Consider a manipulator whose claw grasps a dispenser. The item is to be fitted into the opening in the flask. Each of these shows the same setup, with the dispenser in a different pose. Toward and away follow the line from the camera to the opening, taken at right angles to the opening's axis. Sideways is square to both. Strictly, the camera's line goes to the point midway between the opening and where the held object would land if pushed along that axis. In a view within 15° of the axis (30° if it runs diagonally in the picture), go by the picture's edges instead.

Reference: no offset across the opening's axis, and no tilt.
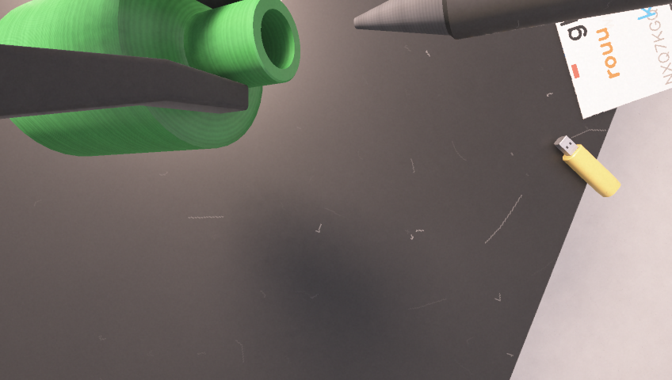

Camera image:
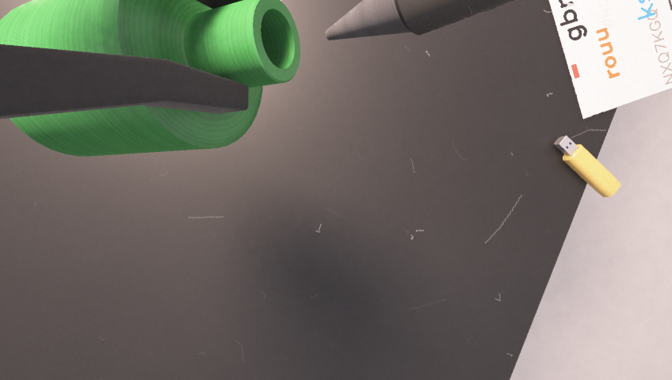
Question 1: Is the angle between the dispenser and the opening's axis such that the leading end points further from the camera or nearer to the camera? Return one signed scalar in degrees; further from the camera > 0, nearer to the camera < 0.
5.7

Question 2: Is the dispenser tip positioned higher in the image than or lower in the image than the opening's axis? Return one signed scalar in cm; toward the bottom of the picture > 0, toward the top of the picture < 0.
0.1
